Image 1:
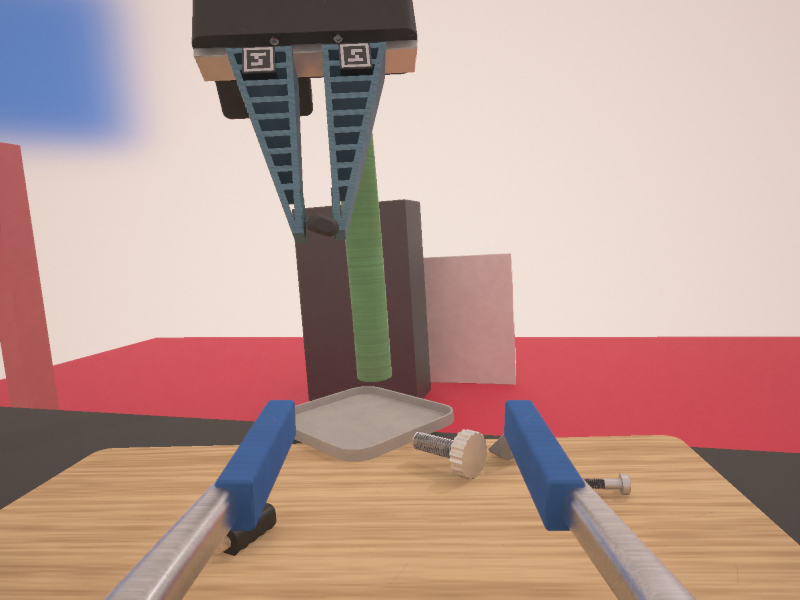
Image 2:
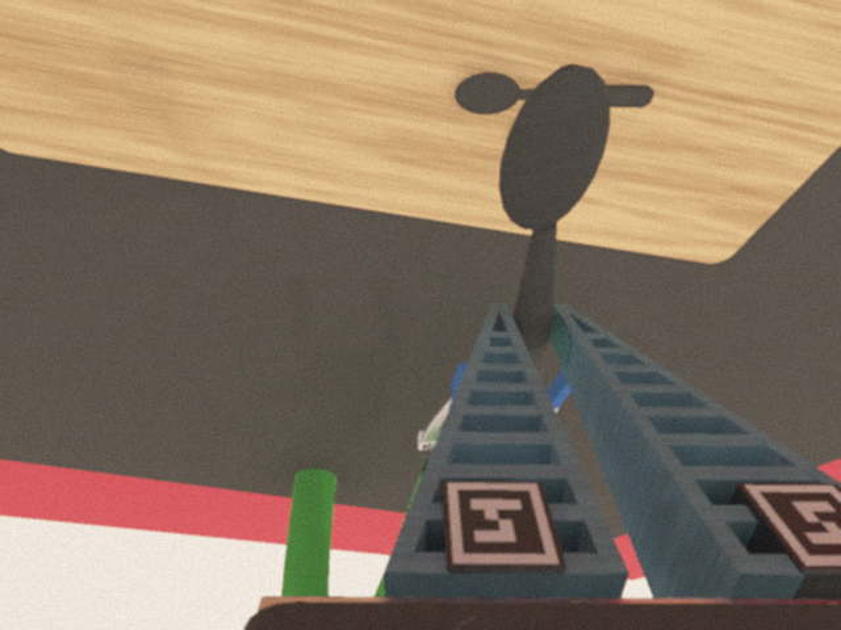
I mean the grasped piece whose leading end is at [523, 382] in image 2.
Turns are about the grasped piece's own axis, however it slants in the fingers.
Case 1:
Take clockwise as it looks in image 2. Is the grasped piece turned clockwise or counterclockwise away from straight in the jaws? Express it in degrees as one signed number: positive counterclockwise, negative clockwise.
23
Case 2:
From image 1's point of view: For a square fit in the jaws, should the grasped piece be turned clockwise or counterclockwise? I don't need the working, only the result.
counterclockwise
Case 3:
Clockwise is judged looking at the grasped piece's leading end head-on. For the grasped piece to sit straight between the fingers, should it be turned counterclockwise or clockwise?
counterclockwise
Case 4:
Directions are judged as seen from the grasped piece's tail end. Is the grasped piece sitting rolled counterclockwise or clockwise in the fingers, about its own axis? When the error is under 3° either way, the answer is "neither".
counterclockwise
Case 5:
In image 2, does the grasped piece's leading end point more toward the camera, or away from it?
away
